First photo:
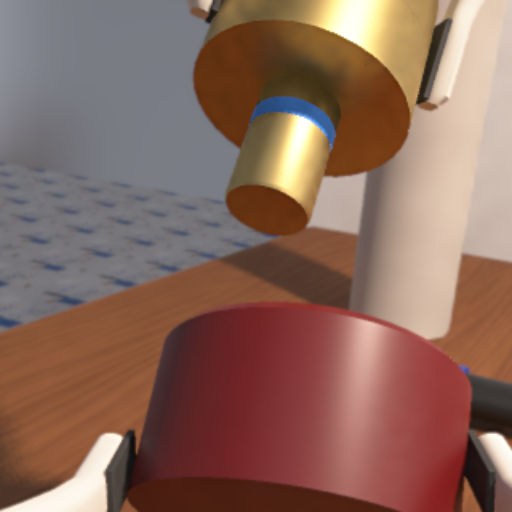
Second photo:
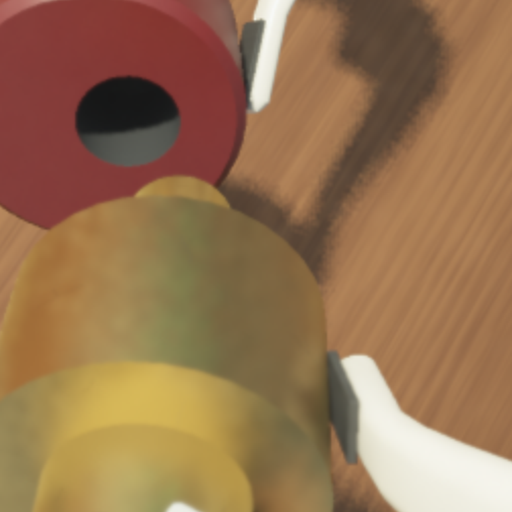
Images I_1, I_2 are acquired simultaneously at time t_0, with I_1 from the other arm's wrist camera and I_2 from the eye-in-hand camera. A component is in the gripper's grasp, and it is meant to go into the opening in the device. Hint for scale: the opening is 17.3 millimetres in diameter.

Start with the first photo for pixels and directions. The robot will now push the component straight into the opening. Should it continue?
Not yet. Swing the component's back end 5° to the left, pivoting on its tip. Shift the component 8 mm to the right and 2 mm away from the viewer. Then guide it straight in.
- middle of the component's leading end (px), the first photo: (266, 211)
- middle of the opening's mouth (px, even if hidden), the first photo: (288, 358)
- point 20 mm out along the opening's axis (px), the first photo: (307, 250)
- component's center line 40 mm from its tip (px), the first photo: (321, 40)
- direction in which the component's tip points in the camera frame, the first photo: [-0.24, 0.86, -0.44]
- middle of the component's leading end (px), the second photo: (181, 216)
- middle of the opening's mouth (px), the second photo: (127, 122)
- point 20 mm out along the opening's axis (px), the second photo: (125, 193)
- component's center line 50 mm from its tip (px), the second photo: (147, 484)
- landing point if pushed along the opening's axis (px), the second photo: (177, 125)
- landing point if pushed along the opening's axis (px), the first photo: (239, 345)
